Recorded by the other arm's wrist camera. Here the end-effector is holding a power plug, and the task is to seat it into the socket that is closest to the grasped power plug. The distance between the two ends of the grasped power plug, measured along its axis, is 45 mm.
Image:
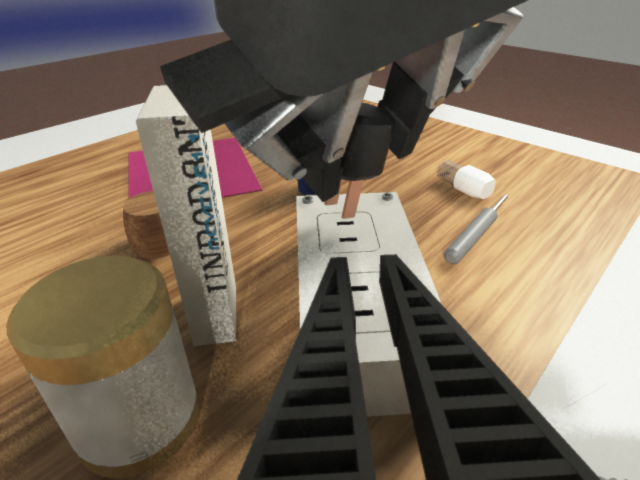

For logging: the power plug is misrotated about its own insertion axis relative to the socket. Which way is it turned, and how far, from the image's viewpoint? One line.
counterclockwise 31 degrees
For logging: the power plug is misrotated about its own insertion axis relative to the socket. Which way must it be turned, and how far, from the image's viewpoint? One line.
clockwise 31 degrees
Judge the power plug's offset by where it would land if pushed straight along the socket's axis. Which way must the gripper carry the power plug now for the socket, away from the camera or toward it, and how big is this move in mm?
Toward the camera, 3 mm.
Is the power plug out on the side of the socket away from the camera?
Yes
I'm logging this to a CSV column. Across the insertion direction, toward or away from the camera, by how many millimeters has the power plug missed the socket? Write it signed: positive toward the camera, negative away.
-3
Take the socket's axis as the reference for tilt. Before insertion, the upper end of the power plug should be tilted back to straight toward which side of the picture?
Left
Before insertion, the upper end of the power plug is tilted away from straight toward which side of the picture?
Right
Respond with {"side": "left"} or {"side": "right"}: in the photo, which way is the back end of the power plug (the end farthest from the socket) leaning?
{"side": "right"}
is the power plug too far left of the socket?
yes
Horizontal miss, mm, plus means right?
-3 mm
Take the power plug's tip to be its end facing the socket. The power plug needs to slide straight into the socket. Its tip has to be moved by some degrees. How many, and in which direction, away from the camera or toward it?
6 degrees, away from the camera.
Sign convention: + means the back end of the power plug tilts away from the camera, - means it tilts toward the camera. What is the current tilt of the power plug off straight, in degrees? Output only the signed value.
+6
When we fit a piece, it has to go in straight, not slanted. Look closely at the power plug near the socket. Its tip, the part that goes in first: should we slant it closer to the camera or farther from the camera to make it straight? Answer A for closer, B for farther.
B
